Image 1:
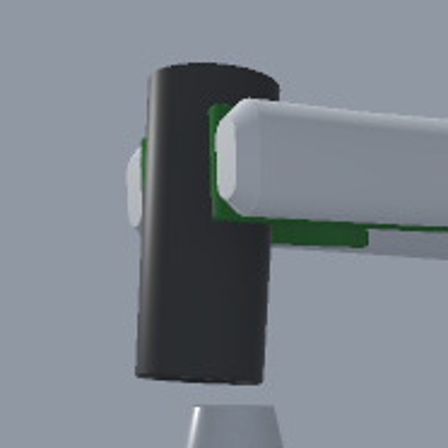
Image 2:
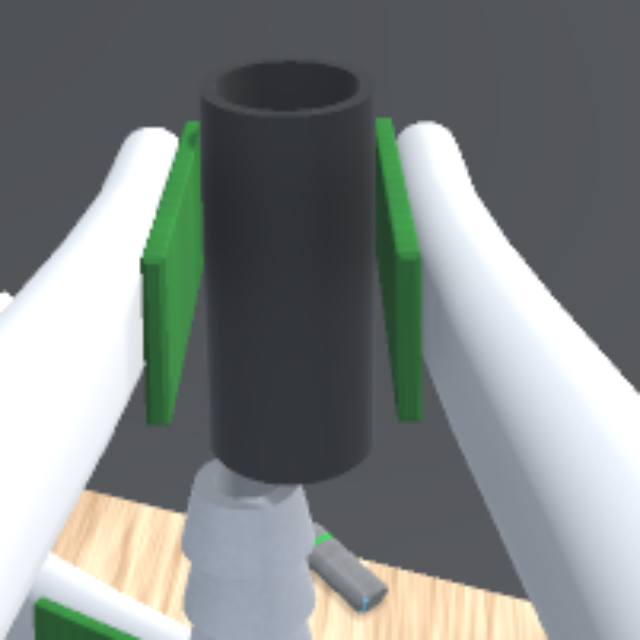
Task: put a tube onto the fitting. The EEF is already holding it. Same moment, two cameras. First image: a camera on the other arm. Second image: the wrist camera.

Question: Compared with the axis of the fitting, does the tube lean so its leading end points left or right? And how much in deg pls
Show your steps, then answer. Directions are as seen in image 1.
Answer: Leading end at (199, 380)
30 mm back along its center line: (211, 138)
If it were straight, that would be at (195, 135)
The difference has a component of 15.6 px right
At about 8.05 px/mm, that's 15.6 / 8.05 = 1.9 mm
Its rear end leans asin(1.9 / 30) = 4° that way, so its leading end points left
So: 4 degrees left
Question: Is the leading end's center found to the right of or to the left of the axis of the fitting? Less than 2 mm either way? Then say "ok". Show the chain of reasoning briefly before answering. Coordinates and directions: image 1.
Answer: Leading end at (199, 380), fitting at (233, 406)
Gap along the axis ≈ 3.2 mm
Pushed straight on, it lands at (199, 406)
Its miss has a component of 33.7 px left
Scale that way ≈ 7.88 px/mm
Offset = 33.7 / 7.88 = 4.3 mm
So: left
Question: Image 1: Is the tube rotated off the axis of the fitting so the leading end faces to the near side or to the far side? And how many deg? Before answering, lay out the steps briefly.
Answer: If it were straight, the tube would be seen about 90° from end-on
It's seen about 92° from end-on
Its rear end leans 92 - 90 = 2° to the far side, so its leading end points to the near side
So: 2 degrees to the near side
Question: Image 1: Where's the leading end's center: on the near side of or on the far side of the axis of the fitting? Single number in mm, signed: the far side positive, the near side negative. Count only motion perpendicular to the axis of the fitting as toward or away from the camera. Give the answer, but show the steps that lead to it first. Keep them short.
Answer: Image 1: leading end at (199, 380), fitting at (233, 406)
Image 2: leading end at (292, 435), fitting at (246, 479)
Let g be the gap along the axis, d the offset away from image 1's camera, and s the offset to the right in image 1
s ≈ -4.3 mm
In image 1 it looks 3.3 mm out along the axis: 1.0 g + 0.02 d = 3.3
In image 2 it looks 4.5 mm across the axis (right is positive): 0.84 d - 0.54 s = 4.5
Solving: g = 3.2 mm, d = 2.6 mm
So: 2.6
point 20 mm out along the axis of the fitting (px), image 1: (231, 242)
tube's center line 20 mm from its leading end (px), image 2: (289, 248)
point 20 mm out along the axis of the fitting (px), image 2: (242, 284)
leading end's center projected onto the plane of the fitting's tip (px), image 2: (292, 466)
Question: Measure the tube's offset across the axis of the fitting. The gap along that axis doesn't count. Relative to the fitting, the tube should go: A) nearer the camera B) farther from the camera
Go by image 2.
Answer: A
